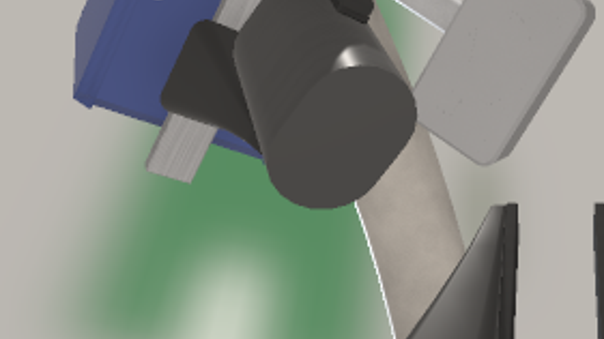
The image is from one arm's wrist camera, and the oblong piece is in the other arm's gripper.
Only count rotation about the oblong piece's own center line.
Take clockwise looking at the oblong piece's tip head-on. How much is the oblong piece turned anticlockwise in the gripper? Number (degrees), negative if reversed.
-8.8
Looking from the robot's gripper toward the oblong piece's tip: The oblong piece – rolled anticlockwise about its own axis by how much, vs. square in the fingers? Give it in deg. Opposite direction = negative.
+8.8
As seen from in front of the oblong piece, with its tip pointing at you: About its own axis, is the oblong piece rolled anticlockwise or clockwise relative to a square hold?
clockwise
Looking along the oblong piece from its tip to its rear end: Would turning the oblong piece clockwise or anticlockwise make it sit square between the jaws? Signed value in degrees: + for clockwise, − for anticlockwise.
-8.8
